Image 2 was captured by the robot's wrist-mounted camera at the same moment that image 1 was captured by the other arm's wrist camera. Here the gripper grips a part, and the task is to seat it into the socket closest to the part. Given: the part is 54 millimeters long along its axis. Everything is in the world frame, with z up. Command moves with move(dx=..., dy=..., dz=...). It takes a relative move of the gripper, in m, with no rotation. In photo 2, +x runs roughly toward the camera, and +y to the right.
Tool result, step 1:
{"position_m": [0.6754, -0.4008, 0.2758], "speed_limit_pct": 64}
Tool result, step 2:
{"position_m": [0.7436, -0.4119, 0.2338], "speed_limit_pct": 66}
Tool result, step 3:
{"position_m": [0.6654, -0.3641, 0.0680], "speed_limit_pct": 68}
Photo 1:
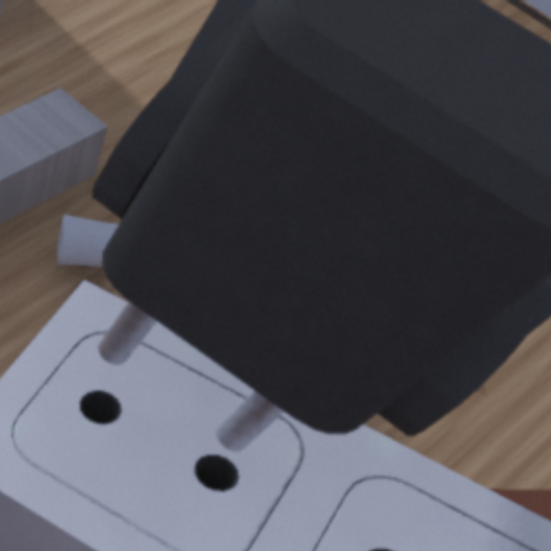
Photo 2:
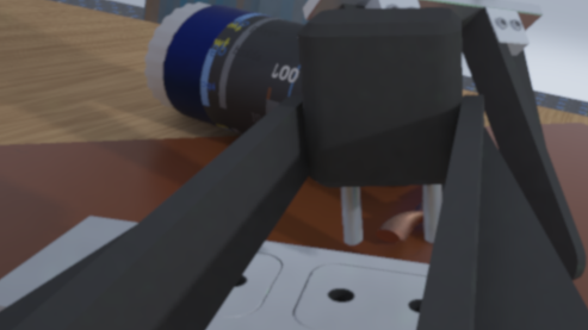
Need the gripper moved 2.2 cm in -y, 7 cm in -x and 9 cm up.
move(dx=-0.0700, dy=-0.0220, dz=0.0900)

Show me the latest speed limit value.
68%

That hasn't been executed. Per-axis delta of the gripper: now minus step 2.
[-0.0782, 0.0478, -0.1658]

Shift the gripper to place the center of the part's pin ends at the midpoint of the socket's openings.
move(dx=0.0031, dy=-0.0005, dz=-0.0140)
